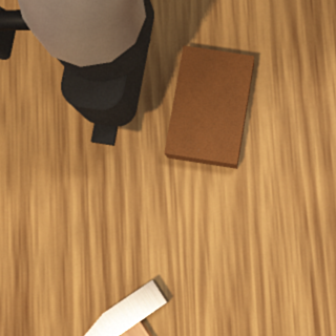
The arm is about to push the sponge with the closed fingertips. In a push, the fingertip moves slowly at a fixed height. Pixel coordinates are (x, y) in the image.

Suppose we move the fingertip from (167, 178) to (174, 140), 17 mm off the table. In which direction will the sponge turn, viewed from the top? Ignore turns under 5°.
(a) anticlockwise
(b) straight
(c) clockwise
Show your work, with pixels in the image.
In the image, it goes mostly up.
The center of mass is at (210, 107).
The push's line passes left of the center of mass.
Pushing up, left of the center of mass, turns it clockwise.
Answer: c
